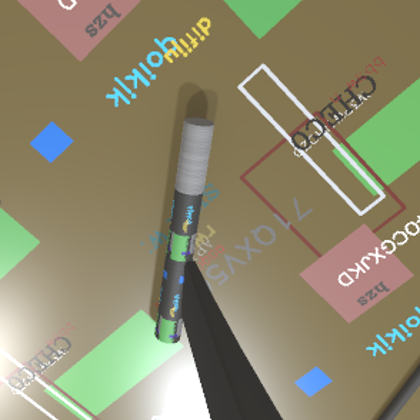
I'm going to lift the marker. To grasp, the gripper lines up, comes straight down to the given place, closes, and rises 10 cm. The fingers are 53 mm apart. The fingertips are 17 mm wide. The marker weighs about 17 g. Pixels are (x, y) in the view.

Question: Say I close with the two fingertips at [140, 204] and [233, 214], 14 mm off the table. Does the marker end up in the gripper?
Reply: No
